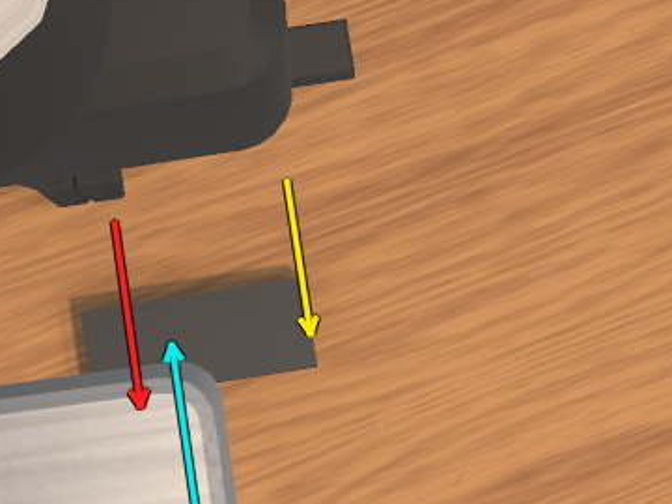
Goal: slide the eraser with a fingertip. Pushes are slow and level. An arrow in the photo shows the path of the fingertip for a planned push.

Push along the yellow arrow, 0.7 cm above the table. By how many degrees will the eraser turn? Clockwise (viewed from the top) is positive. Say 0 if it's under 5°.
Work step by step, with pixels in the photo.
The push goes from (286, 180) to (310, 333).
In the photo, it goes mostly down.
The center of mass is at (200, 339).
The push's line passes right of the center of mass.
Pushing down, right of the center of mass, turns it clockwise.
Answer: 33
